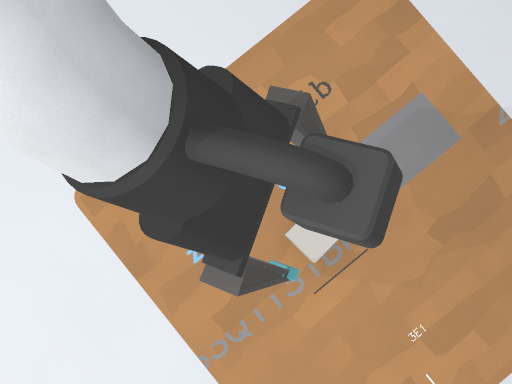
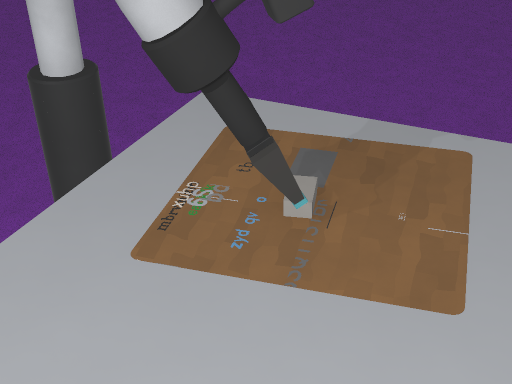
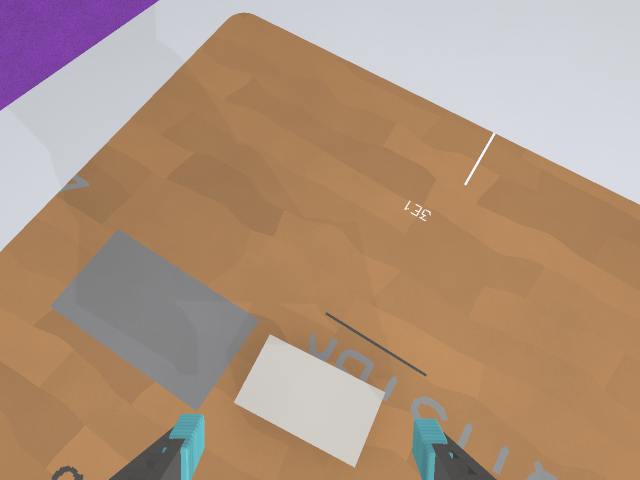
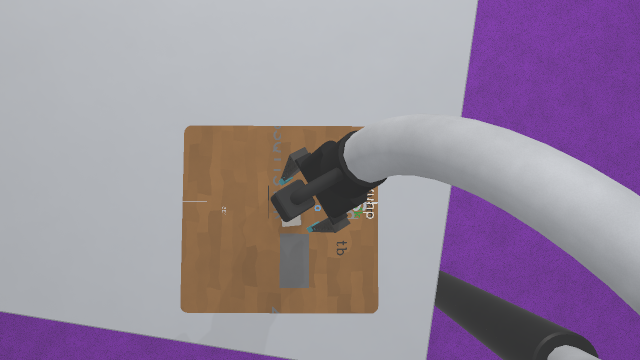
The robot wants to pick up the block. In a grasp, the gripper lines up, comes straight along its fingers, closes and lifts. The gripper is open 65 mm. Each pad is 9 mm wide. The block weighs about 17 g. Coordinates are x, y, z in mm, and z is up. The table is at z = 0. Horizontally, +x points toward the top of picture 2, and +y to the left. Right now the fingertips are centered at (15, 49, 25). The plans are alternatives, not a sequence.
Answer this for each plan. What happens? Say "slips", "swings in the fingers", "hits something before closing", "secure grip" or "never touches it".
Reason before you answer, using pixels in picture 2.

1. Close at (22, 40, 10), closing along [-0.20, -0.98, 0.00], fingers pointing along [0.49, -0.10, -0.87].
Open fingertips: (263, 189) and (334, 195)
Their height above the table: 10 mm
Way in: clear.
The fingers overlap it by 11 mm from their tips.
Width at the pads: 25 mm
Once gripped, the pads press on it head-on.
Weight: about 17 g
Center of mass: (300, 196)
The pads can hold that.
Answer: secure grip

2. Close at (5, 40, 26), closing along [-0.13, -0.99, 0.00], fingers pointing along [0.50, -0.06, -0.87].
Open fingertips: (263, 185) and (336, 188)
Their height above the table: 26 mm
Way in: clear.
Between the pads: nothing. They close 8 mm short of it.
Answer: never touches it

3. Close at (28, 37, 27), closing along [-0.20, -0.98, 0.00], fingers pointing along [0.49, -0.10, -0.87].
Open fingertips: (267, 169) and (337, 175)
Their height above the table: 27 mm
Way in: clear.
Between the pads: nothing. They close 10 mm short of it.
Answer: never touches it

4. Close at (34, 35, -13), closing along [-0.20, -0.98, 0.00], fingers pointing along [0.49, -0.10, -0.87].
Open fingertips: (268, 202) and (336, 208)
Their height above the table: -13 mm
Way in: a finger hits the table at (264, 198).
Answer: hits something before closing
